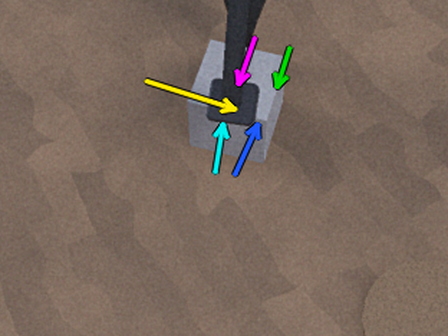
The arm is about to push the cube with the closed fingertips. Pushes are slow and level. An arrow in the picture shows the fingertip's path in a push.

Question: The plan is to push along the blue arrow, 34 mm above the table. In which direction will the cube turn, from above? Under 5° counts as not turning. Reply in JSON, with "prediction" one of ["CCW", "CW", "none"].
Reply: {"prediction": "CCW"}
